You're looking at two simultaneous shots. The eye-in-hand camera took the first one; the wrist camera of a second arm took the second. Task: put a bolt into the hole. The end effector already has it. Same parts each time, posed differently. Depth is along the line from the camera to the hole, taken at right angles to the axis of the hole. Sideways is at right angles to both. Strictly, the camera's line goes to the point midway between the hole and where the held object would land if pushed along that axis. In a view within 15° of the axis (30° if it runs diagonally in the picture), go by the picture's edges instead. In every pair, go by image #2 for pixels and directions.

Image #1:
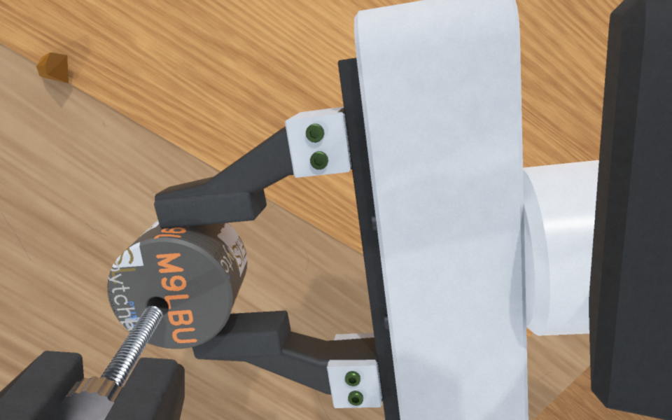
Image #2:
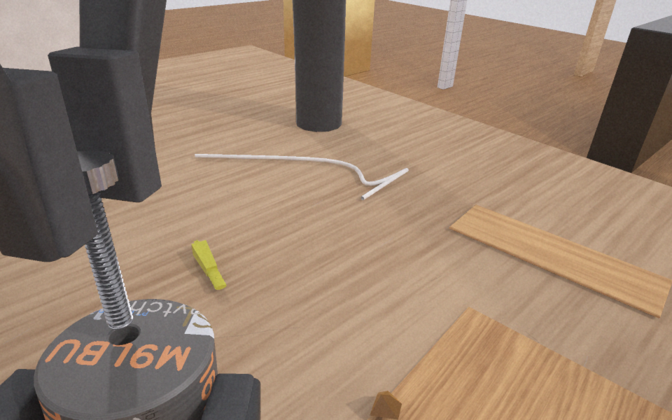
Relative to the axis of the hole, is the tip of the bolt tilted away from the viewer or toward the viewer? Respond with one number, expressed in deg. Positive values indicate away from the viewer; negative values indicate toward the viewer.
-1
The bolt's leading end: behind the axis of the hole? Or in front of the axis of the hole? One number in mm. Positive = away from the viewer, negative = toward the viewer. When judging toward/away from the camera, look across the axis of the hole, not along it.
0
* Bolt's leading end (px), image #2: (120, 322)

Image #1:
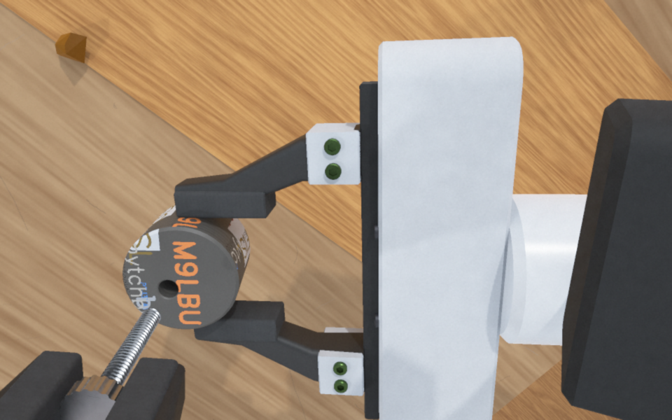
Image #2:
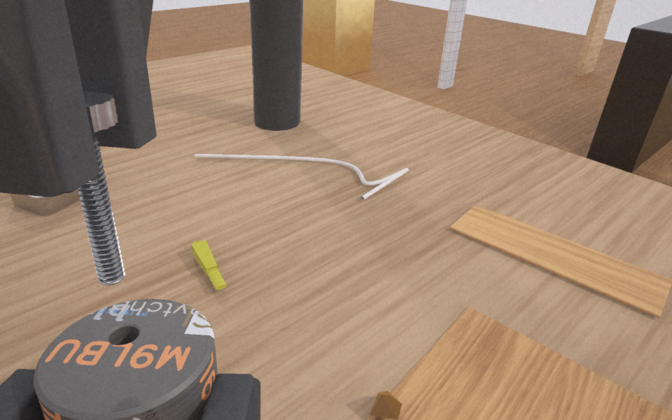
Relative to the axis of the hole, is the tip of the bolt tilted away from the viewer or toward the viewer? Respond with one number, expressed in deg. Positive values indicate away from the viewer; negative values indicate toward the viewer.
0
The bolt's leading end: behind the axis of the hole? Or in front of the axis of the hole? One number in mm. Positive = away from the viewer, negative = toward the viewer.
0
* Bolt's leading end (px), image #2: (112, 278)

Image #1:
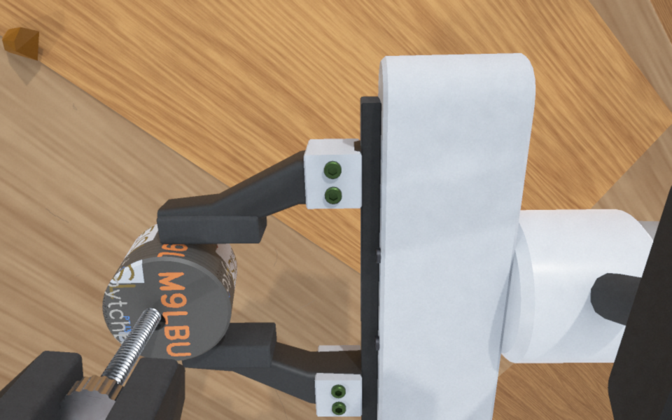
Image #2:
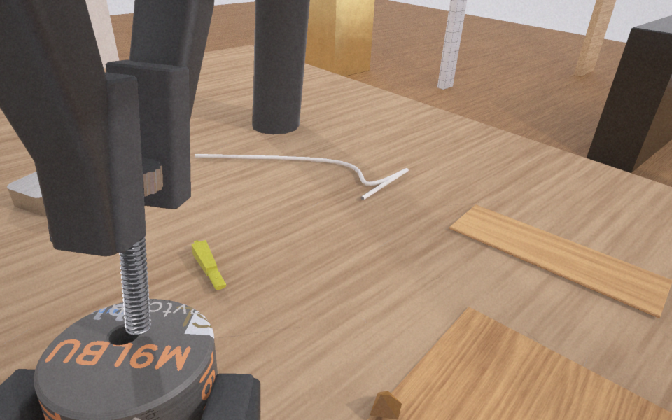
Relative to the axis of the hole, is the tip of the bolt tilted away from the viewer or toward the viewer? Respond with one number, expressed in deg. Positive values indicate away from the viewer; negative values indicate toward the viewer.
-3
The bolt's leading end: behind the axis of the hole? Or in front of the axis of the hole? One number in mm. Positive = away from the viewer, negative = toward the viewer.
-2
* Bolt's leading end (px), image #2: (138, 328)

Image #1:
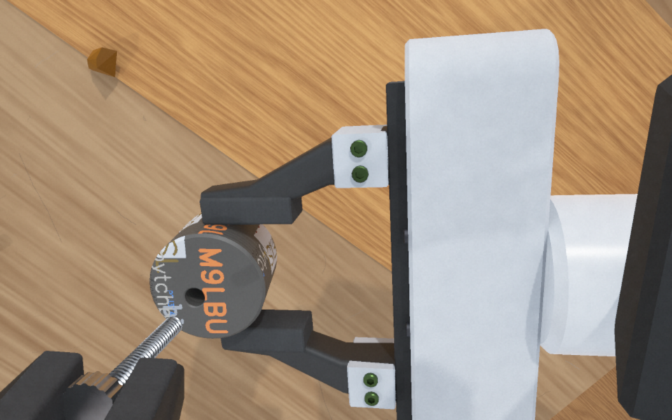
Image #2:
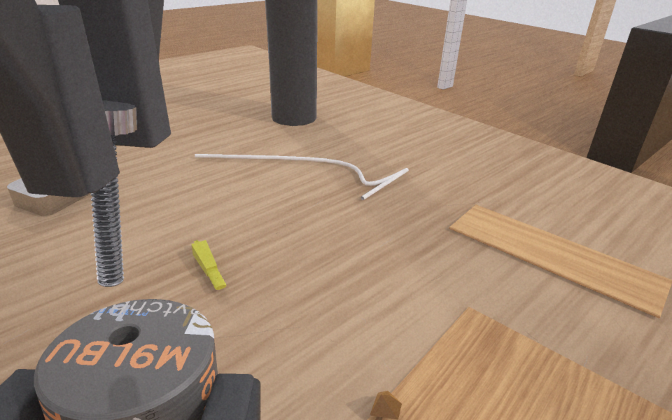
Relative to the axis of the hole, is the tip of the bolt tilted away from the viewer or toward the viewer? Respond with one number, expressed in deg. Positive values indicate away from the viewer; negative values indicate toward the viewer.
-4
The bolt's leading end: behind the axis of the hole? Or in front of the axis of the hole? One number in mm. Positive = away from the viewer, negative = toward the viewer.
3
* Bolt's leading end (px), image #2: (110, 281)

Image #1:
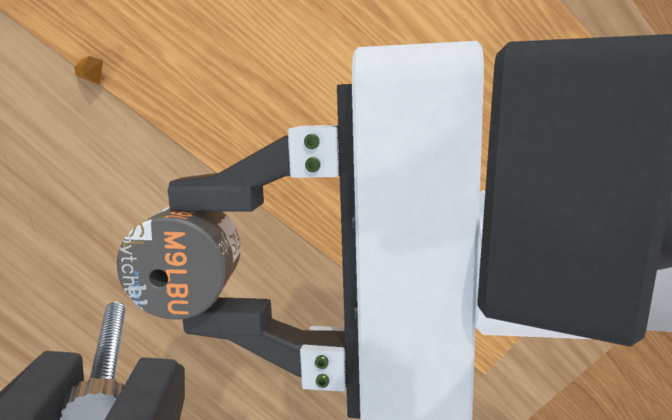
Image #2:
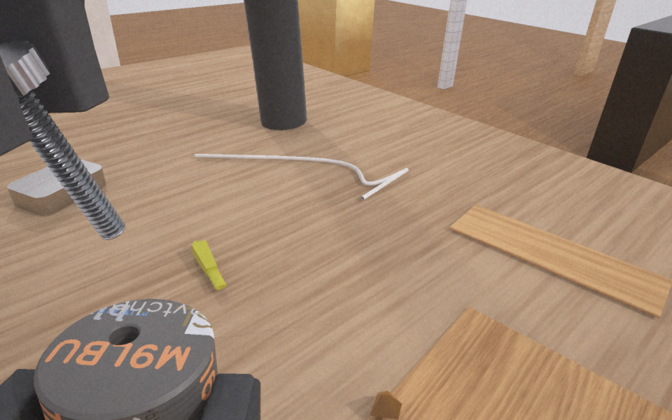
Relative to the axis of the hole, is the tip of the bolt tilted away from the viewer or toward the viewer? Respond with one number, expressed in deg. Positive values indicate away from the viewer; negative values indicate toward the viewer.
10
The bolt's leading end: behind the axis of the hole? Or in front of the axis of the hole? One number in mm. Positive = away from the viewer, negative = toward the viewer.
2
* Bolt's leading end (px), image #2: (113, 231)
